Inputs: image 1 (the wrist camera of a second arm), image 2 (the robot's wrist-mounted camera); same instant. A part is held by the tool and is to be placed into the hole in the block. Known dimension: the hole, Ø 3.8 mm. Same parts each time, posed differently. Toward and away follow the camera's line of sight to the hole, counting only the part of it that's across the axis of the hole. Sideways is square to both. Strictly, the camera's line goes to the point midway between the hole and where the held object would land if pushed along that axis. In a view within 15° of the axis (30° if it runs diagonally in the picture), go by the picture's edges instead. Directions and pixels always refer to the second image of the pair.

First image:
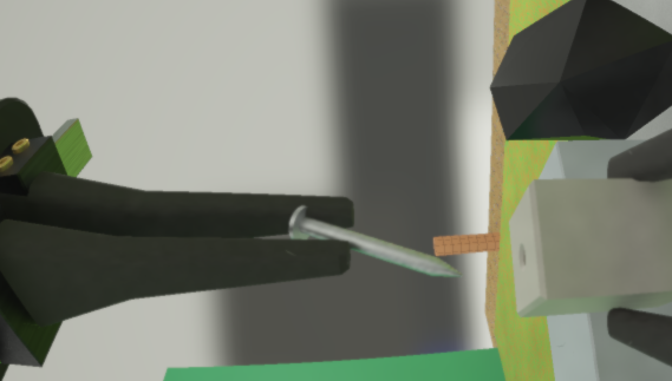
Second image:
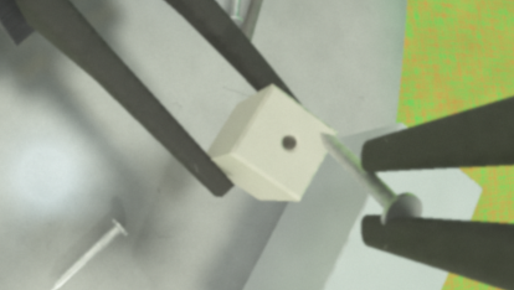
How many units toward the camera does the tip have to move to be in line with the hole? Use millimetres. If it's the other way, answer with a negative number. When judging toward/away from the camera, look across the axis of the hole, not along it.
2.9
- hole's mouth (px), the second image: [290, 142]

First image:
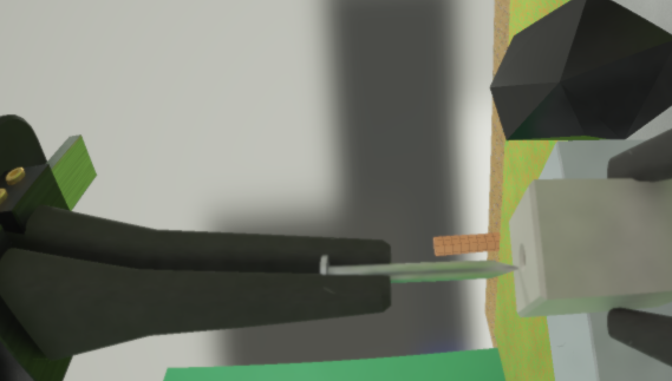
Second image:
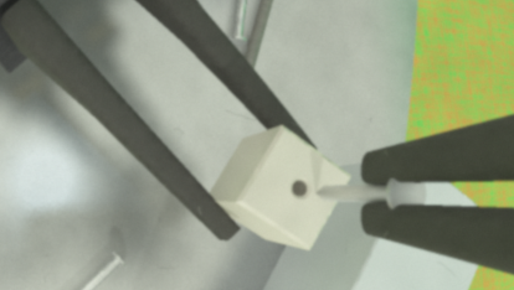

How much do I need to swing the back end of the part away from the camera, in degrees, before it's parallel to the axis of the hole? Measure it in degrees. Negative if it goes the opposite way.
0

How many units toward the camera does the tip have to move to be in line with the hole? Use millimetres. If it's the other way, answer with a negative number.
3.7
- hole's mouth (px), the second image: [301, 188]

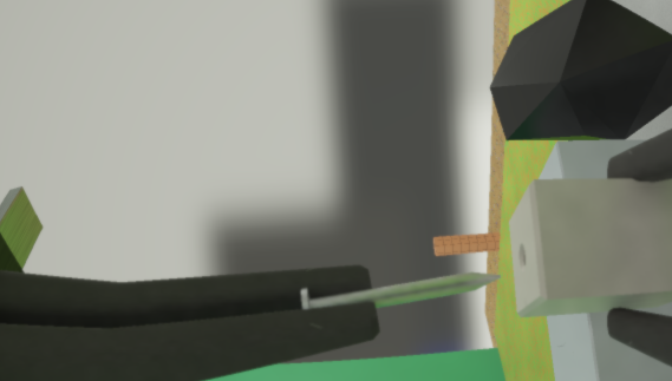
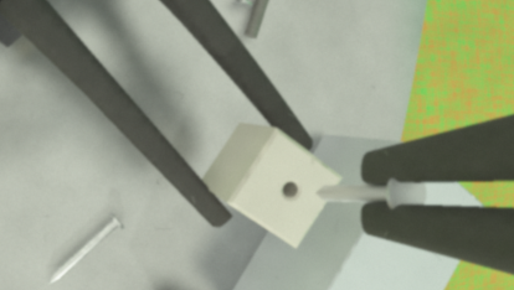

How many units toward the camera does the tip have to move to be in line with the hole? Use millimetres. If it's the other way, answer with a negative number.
4.4
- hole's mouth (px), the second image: [291, 190]
